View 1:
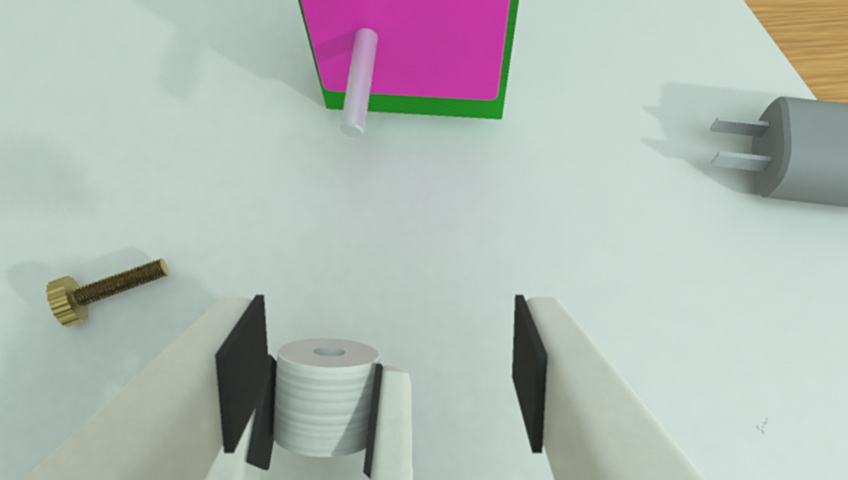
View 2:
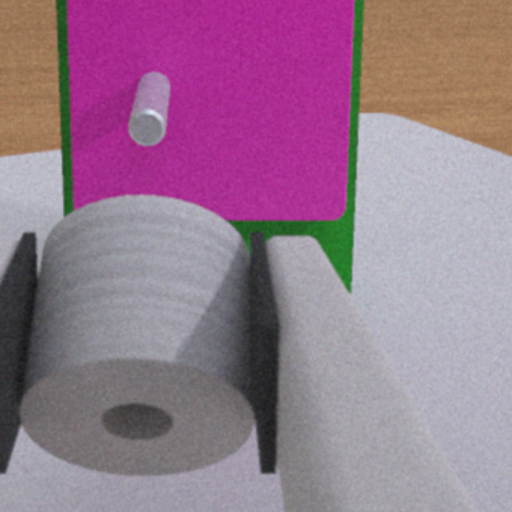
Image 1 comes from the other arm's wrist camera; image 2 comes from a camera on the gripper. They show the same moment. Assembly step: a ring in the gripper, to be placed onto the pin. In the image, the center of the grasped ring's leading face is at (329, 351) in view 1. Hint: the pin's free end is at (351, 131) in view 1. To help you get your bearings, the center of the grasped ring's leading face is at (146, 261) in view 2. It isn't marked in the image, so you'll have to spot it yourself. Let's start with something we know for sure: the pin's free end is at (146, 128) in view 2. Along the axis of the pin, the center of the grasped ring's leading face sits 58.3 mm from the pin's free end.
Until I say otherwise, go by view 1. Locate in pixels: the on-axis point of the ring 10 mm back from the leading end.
(326, 394)

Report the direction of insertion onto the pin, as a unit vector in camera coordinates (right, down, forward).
[0.09, -0.91, 0.40]

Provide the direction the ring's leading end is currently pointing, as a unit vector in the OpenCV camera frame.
[0.08, -0.99, -0.12]

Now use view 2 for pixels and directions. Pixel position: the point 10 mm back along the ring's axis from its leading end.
(141, 338)

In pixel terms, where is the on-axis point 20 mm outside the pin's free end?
(140, 163)

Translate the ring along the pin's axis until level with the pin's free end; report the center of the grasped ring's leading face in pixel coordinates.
(162, 128)

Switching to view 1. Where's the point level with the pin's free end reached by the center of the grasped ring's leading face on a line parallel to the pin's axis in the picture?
(361, 132)

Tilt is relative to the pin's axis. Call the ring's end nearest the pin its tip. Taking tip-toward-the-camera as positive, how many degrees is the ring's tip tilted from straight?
30 degrees
